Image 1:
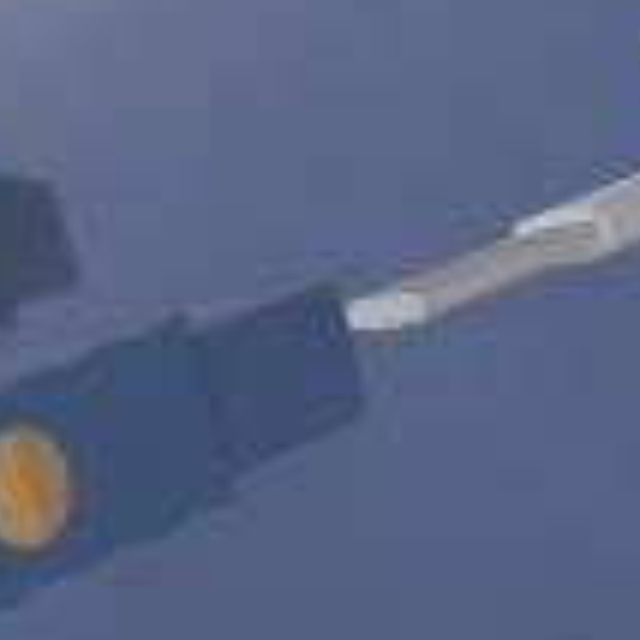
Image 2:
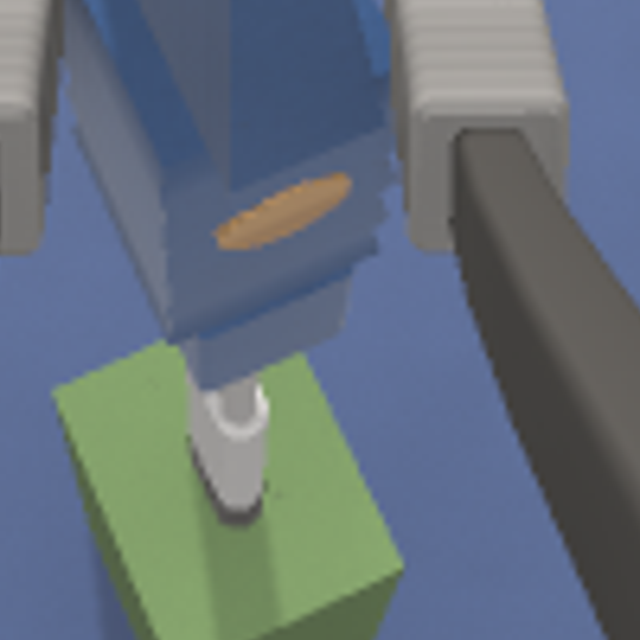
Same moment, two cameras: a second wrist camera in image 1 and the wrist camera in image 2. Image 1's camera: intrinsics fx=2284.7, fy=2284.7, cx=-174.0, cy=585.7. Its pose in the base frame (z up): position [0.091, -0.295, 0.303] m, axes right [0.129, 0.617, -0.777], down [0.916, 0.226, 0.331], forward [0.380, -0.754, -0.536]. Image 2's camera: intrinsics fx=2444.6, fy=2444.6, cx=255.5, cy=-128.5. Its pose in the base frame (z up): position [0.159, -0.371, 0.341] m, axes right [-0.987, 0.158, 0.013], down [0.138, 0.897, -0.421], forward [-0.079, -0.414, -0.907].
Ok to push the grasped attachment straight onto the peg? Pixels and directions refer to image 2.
Yes. It's lined up and straight, so push it straight on.
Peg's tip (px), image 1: [385, 311]
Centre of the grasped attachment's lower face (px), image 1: [275, 361]
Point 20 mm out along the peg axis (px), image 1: [228, 376]
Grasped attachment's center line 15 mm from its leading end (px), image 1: [150, 413]
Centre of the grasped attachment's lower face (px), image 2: [224, 256]
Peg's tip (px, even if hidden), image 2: [227, 304]
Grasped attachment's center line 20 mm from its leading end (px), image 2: [225, 173]
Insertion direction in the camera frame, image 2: [-0.01, 0.42, 0.91]
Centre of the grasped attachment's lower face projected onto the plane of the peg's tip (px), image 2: [223, 307]
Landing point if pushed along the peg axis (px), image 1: [386, 315]
